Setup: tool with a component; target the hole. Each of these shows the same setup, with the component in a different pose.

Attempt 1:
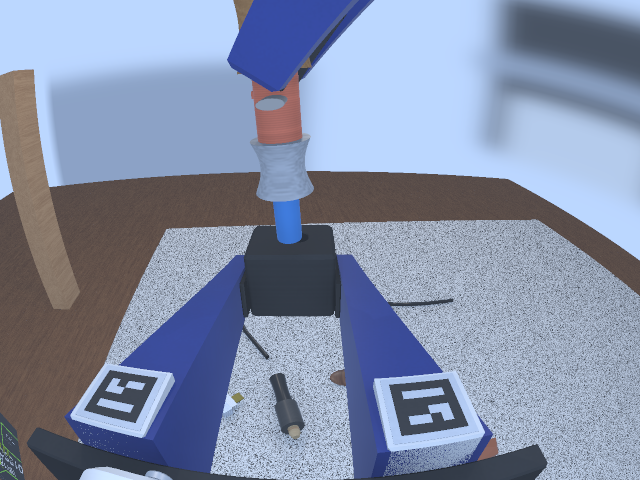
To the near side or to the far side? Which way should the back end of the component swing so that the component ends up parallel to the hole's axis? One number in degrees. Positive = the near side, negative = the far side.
-3
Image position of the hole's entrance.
[297, 236]
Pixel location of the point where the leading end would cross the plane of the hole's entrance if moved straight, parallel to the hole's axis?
[290, 253]

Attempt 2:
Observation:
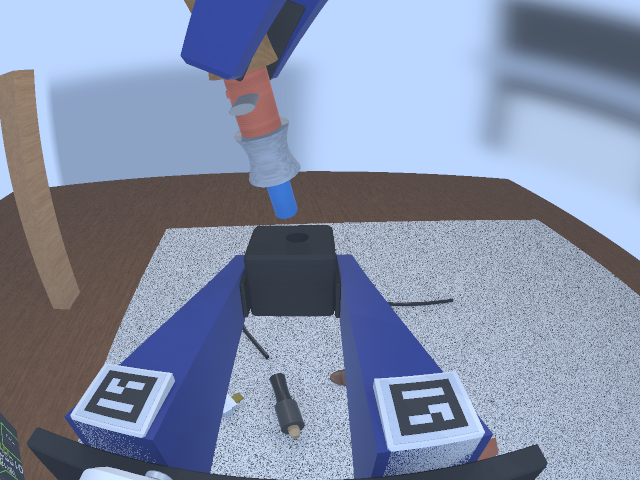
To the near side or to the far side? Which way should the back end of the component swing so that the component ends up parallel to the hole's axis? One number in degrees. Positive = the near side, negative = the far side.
-13
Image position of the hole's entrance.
[297, 236]
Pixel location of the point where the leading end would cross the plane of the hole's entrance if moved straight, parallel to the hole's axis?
[287, 236]
